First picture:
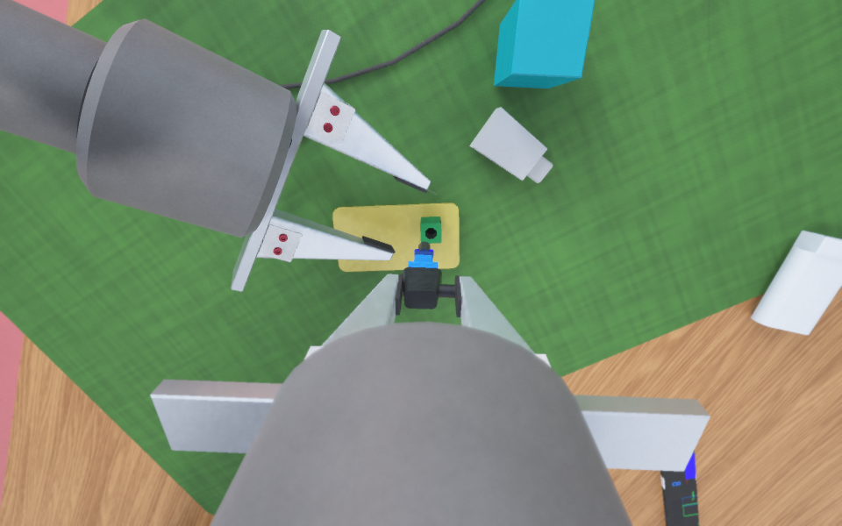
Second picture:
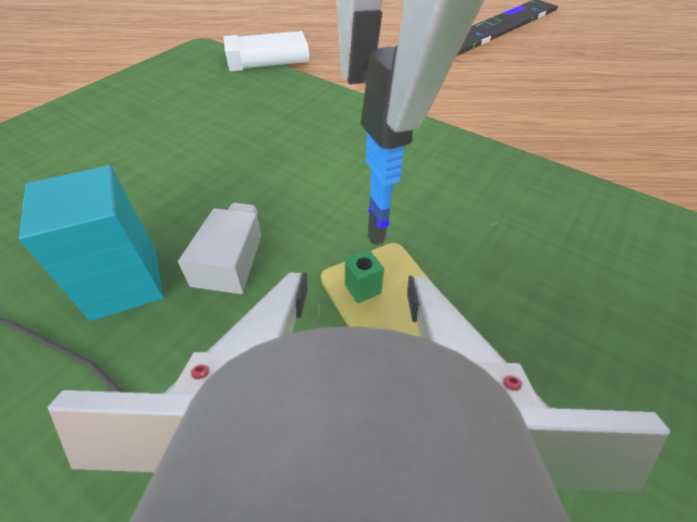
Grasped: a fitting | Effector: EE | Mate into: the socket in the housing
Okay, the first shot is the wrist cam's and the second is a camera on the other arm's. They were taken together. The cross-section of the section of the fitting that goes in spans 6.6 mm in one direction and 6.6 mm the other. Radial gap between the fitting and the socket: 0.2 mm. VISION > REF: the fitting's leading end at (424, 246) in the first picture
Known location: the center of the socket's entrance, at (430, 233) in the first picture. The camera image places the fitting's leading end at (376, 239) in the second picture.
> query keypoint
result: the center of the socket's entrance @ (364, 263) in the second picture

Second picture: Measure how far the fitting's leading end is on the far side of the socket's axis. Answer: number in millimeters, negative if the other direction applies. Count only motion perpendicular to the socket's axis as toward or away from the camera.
-1.6
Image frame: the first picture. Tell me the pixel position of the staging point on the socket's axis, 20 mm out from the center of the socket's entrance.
(430, 243)
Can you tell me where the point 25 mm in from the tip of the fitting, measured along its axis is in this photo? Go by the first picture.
(423, 261)
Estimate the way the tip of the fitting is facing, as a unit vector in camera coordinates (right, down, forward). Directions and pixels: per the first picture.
[0.03, -0.34, 0.94]
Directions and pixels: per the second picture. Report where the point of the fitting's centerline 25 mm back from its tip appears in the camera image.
(380, 189)
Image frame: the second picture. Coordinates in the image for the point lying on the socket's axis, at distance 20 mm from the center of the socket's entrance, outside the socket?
(366, 230)
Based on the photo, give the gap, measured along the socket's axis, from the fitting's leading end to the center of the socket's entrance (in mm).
17.0
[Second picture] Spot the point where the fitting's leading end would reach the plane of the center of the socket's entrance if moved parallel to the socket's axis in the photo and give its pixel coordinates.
(374, 267)
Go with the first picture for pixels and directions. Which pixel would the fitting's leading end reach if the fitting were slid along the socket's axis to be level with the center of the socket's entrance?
(425, 238)
